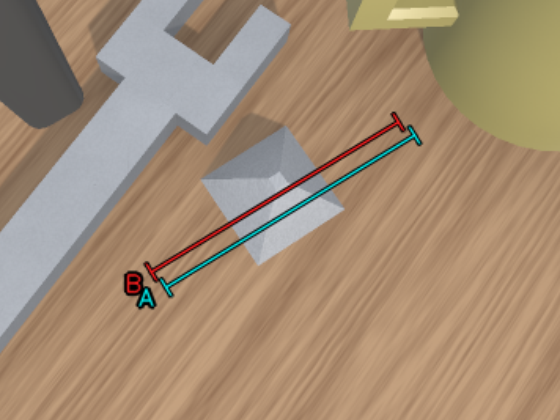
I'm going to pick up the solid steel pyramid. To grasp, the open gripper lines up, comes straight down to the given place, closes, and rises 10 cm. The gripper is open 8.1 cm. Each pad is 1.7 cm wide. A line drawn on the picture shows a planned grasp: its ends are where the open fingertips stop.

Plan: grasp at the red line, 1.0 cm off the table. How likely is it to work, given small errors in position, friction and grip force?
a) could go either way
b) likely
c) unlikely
c
